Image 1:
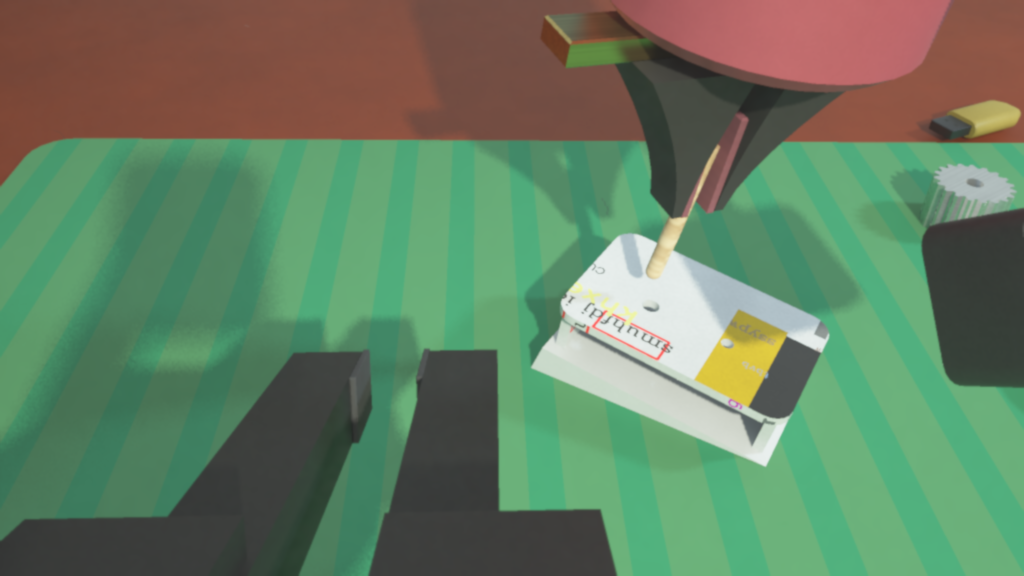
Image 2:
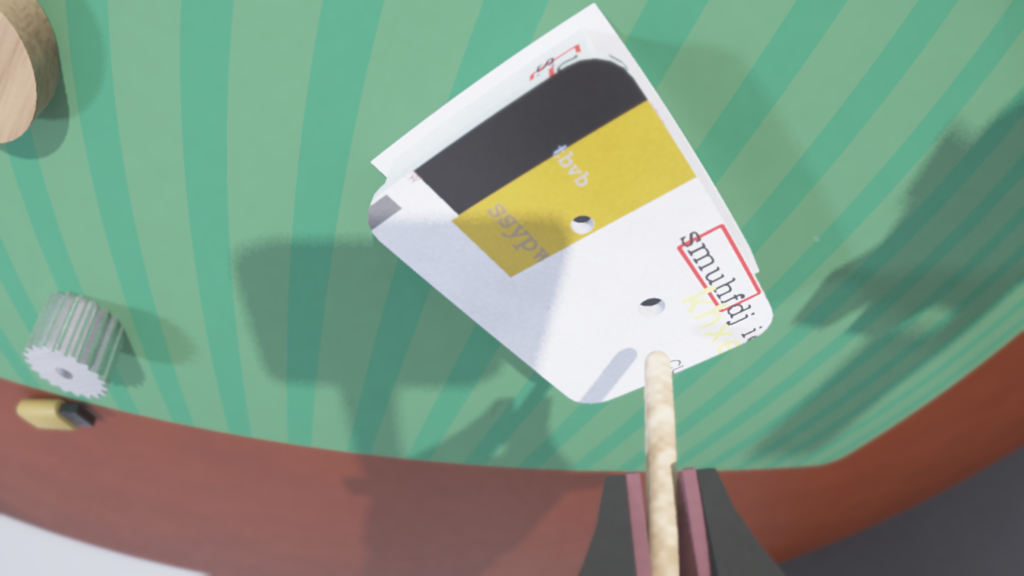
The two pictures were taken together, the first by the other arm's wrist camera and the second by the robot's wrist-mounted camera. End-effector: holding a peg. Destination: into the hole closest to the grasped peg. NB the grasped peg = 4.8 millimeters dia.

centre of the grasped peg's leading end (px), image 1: (651, 277)
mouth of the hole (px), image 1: (650, 305)
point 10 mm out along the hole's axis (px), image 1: (659, 279)
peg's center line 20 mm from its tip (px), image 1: (676, 221)
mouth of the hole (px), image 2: (651, 307)
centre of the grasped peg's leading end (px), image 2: (656, 353)
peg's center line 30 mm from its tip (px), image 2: (661, 512)
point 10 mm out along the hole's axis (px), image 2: (660, 350)
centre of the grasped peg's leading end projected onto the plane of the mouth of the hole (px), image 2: (649, 320)
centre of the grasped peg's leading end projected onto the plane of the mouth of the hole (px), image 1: (644, 297)
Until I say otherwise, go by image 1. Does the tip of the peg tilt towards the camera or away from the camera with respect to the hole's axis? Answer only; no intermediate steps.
towards
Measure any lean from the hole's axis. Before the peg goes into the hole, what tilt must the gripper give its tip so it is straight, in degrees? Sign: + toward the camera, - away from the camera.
-4°
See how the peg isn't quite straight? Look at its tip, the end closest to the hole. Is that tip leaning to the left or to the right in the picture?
Left
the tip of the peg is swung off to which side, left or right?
left
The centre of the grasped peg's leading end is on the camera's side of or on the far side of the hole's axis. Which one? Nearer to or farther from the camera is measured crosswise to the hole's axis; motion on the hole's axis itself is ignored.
far side
